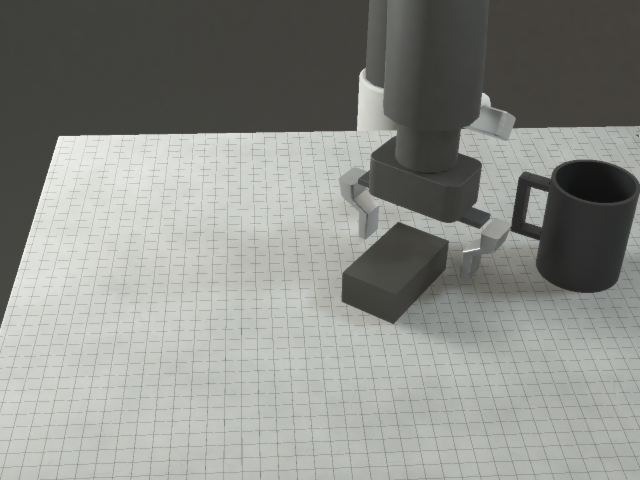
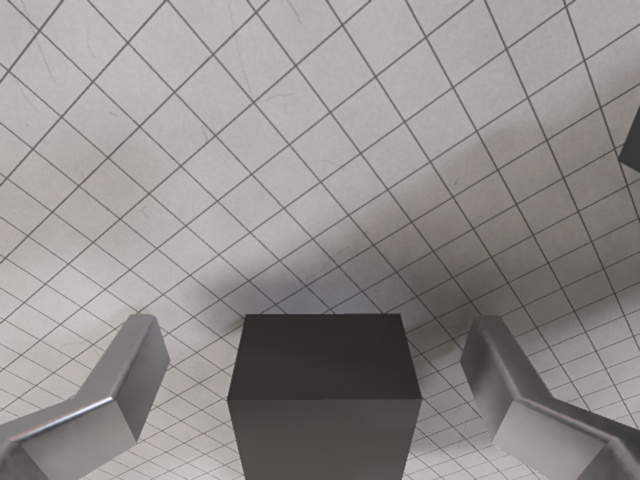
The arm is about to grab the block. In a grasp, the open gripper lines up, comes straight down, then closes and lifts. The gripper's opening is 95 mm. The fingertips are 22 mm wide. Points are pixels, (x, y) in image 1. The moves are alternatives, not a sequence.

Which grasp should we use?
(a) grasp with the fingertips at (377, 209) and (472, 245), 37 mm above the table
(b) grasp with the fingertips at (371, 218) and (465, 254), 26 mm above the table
(b)

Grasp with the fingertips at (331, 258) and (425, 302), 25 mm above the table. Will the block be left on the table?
No.

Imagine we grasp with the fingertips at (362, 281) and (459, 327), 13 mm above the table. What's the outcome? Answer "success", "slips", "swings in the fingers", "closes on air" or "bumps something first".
bumps something first

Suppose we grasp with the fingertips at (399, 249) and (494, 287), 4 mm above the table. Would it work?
No.
